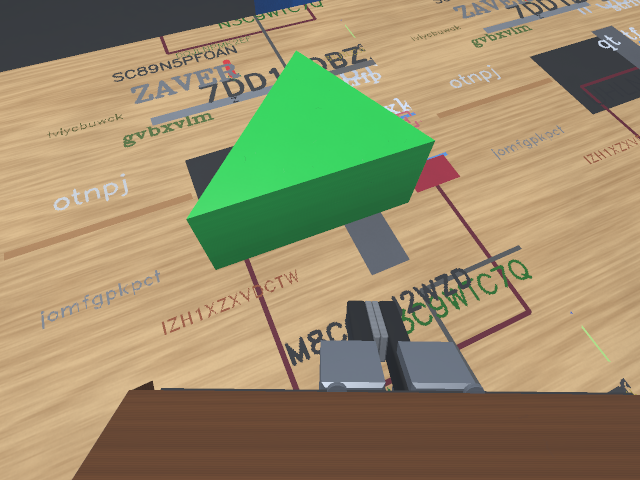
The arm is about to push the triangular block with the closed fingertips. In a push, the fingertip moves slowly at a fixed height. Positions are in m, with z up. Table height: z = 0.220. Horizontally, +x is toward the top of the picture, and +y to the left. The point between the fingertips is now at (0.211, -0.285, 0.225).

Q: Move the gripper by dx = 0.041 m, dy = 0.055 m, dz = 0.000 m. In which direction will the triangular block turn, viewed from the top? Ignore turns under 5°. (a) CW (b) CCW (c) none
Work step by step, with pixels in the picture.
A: The push goes from (370, 312) to (242, 223).
In the picture, it goes mostly left.
The center of mass is at (310, 163). Projected to the push's height, it's at (310, 186).
The push's line passes below the center of mass.
Pushing left, below the center of mass, turns it clockwise.
Answer: a
